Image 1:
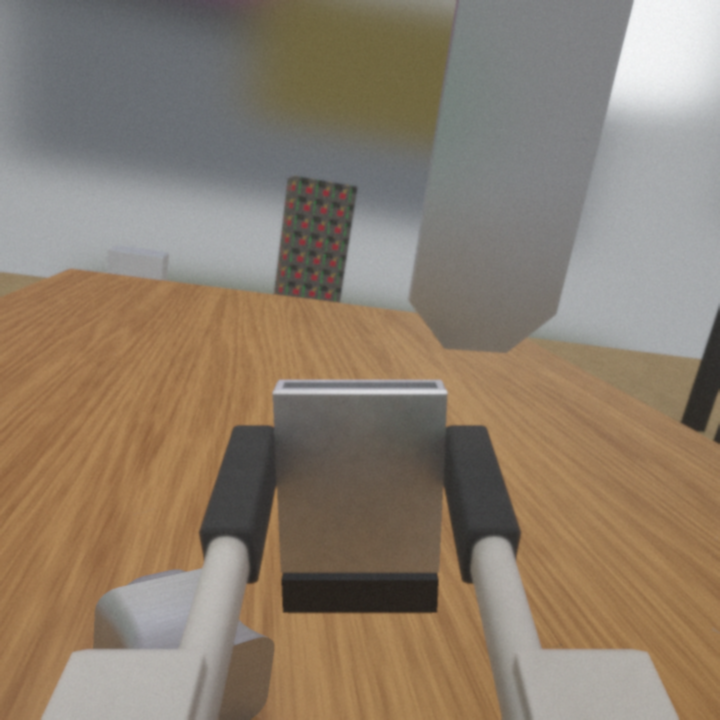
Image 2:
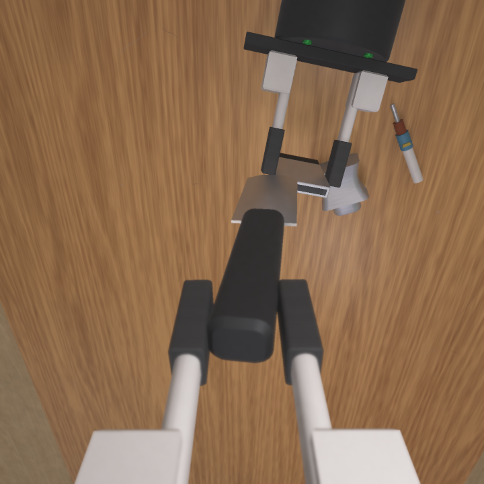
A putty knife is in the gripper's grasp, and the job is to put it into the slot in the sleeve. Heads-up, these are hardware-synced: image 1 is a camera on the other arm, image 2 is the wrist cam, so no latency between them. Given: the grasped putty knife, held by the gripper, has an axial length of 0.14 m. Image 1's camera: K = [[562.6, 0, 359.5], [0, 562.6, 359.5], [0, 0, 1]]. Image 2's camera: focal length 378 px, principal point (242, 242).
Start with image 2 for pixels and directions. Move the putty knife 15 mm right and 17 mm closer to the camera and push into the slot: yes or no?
No. That move goes the wrong way. Swing the putty knife's rear end 5.6° right and 5.5° farther from the camera, pivoting on its tip. Roll it 11.4° clockwise, as seen from its rear end. Shift the putty knife 15 mm right and 17 mm farther from the camera. Then push it straight in.
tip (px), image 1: (475, 350)
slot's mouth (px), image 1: (359, 385)
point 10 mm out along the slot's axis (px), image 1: (359, 336)
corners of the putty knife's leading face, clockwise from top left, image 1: (443, 347), (504, 352), (506, 353), (444, 349)
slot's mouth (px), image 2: (302, 188)
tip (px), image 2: (273, 175)
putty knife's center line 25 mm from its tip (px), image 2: (270, 190)
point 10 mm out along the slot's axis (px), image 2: (304, 195)
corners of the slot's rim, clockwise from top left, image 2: (278, 180), (327, 189), (325, 195), (277, 186)
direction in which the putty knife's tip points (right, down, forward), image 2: [0.13, -0.46, 0.88]
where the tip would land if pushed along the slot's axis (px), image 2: (272, 169)
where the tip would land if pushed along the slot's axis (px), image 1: (472, 399)
